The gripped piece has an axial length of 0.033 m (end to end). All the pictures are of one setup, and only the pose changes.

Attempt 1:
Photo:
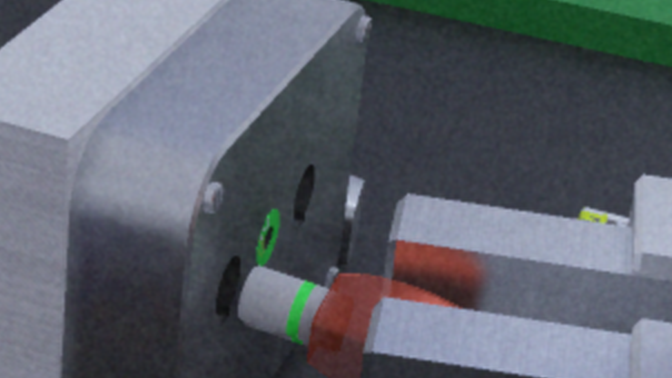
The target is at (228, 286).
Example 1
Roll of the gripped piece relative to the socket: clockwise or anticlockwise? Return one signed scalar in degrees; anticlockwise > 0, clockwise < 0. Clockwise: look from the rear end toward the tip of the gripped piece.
+10
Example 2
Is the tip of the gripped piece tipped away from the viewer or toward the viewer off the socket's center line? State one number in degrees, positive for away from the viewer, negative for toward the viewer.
-2
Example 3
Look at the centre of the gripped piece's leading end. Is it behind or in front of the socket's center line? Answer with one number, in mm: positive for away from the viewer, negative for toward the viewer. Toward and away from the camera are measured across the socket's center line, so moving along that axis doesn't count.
0.0
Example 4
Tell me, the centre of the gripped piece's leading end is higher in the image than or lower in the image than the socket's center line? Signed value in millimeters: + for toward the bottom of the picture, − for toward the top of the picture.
0.0
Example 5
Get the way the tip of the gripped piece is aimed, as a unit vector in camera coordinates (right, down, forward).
[-0.94, -0.31, 0.16]

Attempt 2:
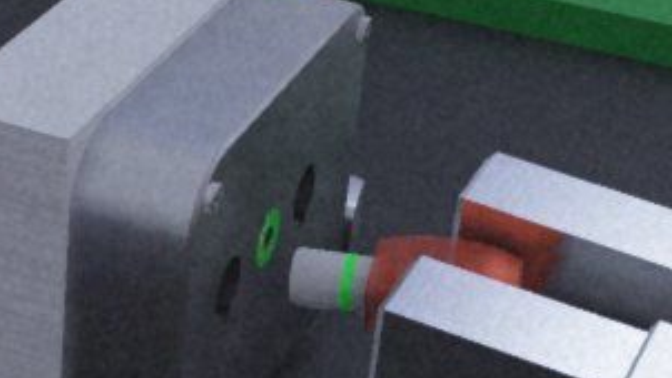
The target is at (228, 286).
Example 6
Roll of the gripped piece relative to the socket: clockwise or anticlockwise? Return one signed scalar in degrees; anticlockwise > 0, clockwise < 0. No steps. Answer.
+16
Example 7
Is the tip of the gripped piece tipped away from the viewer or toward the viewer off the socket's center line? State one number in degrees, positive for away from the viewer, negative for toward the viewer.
-5
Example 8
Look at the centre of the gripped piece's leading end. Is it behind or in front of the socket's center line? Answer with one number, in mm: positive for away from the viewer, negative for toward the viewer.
+6.5
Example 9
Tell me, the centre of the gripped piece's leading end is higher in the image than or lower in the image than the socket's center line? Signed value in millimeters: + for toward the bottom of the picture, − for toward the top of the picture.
-4.3
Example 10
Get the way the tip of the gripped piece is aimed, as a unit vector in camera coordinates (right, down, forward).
[-0.99, -0.13, 0.10]

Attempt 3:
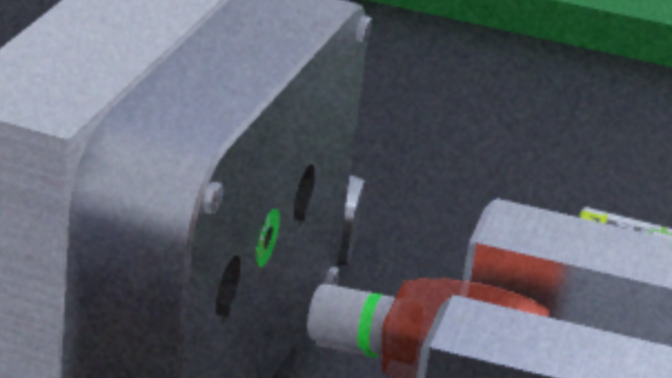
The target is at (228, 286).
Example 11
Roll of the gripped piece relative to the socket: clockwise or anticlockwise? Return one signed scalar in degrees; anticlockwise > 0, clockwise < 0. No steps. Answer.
+9
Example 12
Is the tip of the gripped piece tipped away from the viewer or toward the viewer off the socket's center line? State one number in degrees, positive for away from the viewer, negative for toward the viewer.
+3
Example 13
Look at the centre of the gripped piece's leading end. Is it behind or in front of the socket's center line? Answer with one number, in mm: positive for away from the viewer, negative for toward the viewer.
+0.1
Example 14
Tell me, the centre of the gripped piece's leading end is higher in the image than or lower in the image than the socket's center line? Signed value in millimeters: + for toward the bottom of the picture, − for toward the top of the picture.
0.0
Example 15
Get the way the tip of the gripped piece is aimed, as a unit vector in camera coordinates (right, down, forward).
[-0.96, -0.18, 0.23]

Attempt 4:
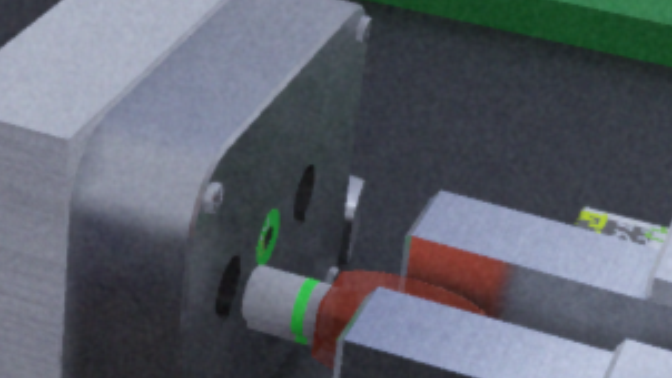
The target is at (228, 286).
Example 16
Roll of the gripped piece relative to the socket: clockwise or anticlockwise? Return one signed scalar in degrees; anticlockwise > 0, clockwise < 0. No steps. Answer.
0
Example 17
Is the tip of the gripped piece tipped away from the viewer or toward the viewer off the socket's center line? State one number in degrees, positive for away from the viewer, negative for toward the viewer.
0
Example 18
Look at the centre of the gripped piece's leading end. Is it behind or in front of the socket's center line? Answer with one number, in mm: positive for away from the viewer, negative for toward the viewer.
-0.1
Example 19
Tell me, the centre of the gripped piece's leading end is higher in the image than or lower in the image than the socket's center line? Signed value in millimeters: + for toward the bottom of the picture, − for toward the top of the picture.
-0.2
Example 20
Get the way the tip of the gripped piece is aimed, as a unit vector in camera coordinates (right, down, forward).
[-0.95, -0.26, 0.19]

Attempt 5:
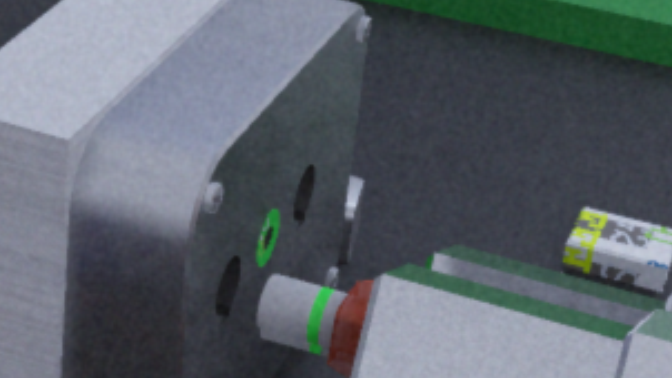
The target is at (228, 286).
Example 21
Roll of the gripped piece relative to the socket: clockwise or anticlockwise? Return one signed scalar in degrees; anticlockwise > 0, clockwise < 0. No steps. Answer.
-5
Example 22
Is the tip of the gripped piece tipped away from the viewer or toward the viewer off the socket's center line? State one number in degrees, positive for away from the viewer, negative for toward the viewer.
-1
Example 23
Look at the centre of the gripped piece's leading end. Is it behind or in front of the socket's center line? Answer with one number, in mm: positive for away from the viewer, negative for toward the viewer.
-1.7
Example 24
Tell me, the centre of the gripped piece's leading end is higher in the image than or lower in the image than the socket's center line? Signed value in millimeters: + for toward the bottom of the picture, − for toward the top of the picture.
+0.5
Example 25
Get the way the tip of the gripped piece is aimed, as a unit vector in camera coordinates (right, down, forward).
[-0.95, -0.26, 0.17]

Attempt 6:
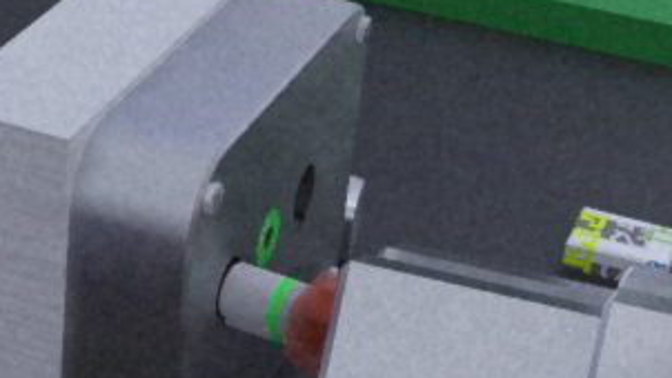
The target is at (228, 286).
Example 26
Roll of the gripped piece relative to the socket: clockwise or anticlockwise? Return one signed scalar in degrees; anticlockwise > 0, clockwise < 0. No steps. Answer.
-2
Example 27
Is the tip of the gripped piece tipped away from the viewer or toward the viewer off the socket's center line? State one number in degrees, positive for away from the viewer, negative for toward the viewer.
+4
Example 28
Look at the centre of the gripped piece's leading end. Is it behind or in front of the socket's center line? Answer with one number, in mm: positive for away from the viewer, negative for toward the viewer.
+0.3
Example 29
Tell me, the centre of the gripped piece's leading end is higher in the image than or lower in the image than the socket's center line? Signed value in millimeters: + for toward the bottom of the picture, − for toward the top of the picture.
+0.2
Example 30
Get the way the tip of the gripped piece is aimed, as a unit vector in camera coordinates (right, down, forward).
[-0.92, -0.30, 0.27]

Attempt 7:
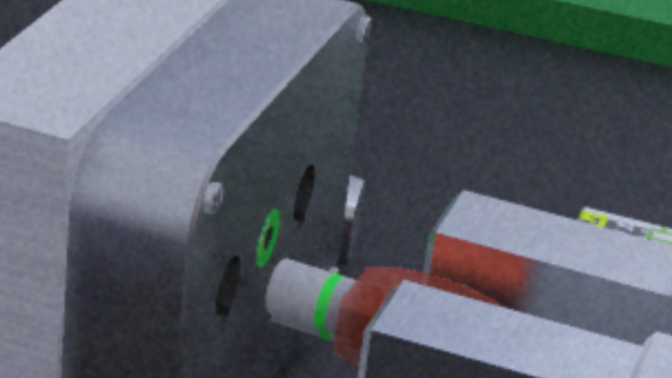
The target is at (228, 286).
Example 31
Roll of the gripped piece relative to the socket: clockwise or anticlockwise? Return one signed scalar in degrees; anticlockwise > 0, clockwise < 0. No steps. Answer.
0
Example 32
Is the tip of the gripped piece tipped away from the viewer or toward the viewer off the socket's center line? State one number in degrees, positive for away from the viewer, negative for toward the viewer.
+3
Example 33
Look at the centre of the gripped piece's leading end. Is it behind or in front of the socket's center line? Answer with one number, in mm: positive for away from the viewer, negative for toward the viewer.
-1.6
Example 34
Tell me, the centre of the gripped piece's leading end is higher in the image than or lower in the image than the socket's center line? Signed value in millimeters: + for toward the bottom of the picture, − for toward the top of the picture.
-2.0
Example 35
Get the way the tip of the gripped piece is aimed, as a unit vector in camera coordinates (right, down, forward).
[-0.93, -0.29, 0.24]

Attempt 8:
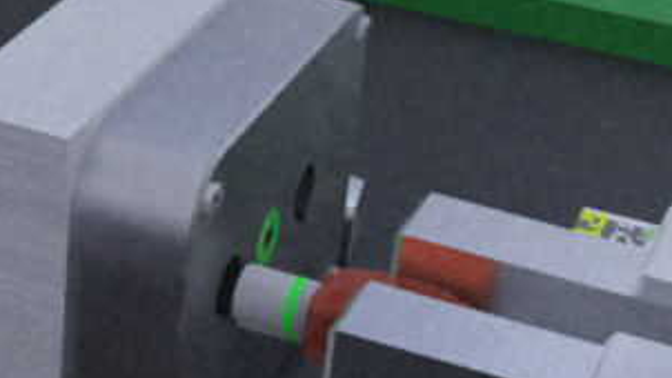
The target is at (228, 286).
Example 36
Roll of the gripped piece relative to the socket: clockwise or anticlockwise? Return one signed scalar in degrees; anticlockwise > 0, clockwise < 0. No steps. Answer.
0
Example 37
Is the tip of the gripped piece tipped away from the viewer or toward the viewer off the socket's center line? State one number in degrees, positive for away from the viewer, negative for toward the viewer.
0
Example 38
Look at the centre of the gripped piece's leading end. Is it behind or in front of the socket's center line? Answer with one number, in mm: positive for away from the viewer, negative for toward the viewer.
0.0
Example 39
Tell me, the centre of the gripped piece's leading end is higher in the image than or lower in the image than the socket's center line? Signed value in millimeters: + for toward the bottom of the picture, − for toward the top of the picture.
0.0
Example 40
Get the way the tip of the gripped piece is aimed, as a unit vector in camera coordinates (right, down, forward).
[-0.95, -0.26, 0.19]
